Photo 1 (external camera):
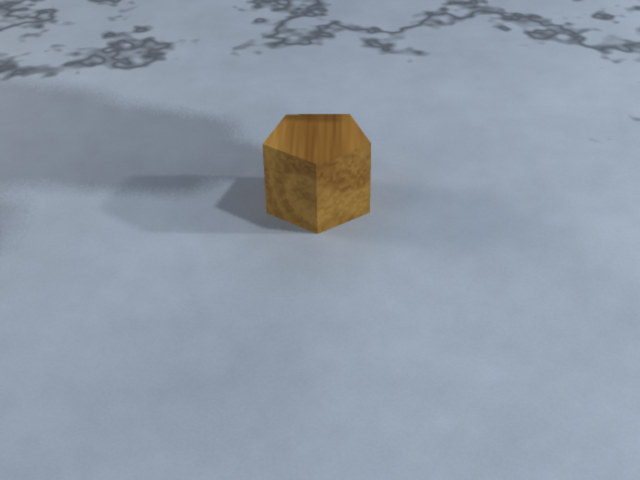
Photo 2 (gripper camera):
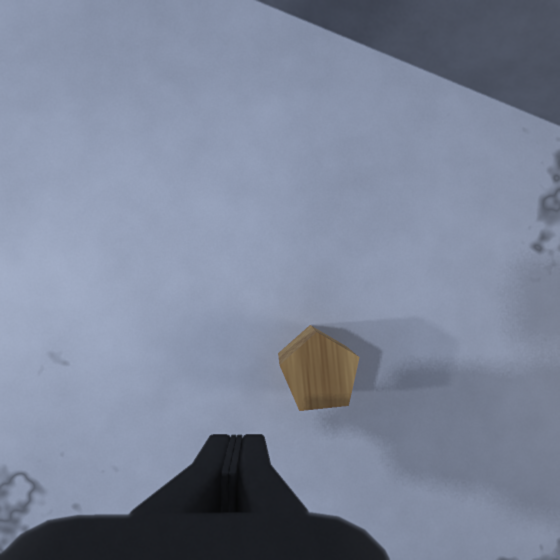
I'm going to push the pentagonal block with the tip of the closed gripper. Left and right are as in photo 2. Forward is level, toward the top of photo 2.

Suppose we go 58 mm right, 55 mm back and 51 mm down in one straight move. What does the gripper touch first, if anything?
Nothing
